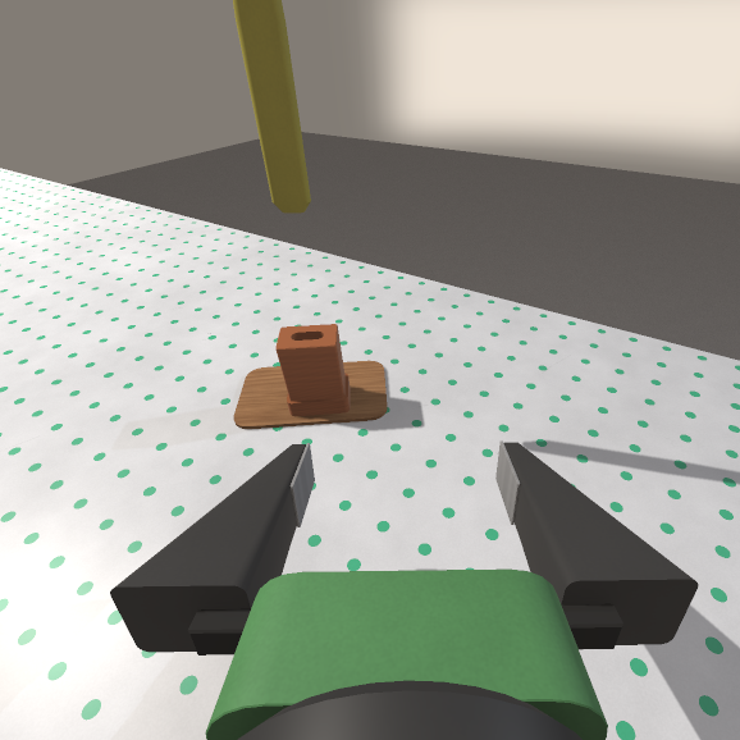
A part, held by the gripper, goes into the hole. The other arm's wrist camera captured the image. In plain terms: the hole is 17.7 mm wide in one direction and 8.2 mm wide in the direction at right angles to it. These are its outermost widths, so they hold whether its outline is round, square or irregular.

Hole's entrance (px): (307, 335)
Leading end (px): (293, 211)
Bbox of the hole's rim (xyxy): [290, 331, 323, 340]
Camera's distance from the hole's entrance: 23.6 cm
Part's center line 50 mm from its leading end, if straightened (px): (262, 52)
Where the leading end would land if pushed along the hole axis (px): (318, 342)
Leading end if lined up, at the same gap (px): (280, 207)
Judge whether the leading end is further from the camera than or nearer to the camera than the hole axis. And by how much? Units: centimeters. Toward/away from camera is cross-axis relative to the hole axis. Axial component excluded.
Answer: Nearer, 0.79 cm
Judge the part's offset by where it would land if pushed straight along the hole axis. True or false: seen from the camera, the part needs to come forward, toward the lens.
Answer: False
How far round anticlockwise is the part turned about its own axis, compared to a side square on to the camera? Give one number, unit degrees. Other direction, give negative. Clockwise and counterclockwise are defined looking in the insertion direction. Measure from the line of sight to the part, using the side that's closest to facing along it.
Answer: -11
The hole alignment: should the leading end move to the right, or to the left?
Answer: Left
